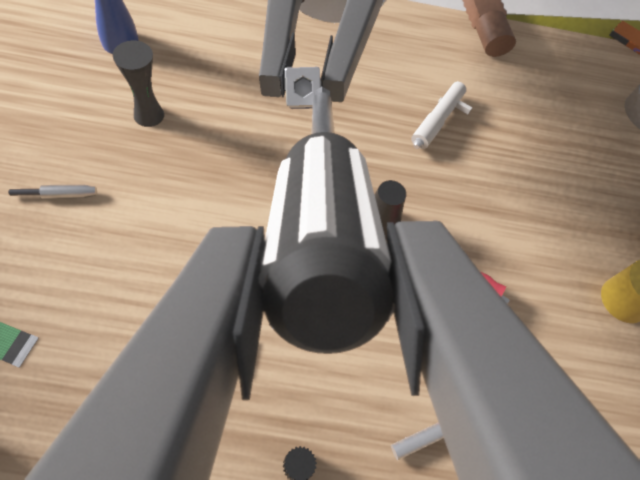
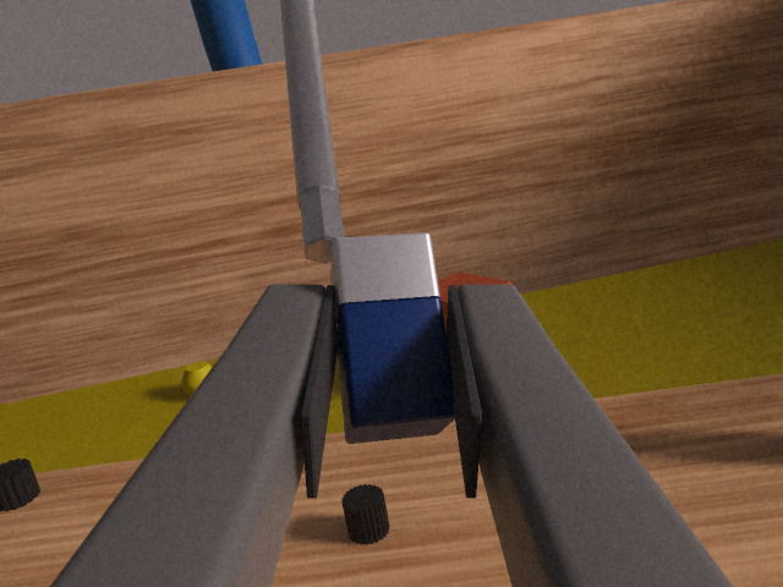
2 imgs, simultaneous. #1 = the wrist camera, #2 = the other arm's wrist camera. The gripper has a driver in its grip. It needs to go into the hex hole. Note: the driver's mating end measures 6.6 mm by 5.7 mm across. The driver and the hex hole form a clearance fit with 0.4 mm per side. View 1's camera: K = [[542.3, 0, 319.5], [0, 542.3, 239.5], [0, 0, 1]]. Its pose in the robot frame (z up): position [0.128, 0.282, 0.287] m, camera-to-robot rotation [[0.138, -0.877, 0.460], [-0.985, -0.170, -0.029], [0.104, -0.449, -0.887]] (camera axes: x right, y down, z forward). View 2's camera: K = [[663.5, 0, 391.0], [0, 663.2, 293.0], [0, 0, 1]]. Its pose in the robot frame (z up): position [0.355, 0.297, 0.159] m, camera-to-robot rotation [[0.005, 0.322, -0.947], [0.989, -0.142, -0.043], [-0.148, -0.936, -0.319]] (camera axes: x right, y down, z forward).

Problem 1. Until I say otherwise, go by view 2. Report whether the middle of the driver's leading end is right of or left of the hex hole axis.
left
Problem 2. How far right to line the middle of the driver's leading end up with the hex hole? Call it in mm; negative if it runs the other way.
7
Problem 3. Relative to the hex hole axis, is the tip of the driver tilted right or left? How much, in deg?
right, 1°
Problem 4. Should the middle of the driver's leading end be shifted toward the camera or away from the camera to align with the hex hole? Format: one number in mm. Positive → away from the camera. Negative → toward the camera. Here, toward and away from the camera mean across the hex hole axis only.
-3
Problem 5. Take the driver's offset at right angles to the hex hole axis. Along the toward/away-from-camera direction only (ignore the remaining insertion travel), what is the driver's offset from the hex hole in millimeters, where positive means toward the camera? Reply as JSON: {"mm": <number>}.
{"mm": -3}
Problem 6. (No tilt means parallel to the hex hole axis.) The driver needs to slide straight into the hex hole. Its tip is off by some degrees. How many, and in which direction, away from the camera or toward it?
16 degrees, toward the camera.
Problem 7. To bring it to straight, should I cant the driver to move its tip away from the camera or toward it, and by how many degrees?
Tip away from the camera, 16°
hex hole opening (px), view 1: (302, 86)
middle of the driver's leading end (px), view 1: (322, 95)
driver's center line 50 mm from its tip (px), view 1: (323, 133)
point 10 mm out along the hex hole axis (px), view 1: (301, 84)
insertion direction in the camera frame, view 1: [0.00, -0.20, 0.98]
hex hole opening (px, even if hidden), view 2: (377, 256)
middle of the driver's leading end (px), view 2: (325, 251)
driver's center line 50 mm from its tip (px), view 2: (301, 45)
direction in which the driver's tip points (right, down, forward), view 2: [0.14, 0.80, -0.58]
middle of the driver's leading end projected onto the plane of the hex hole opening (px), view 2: (326, 269)
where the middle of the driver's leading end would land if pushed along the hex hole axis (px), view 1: (322, 96)
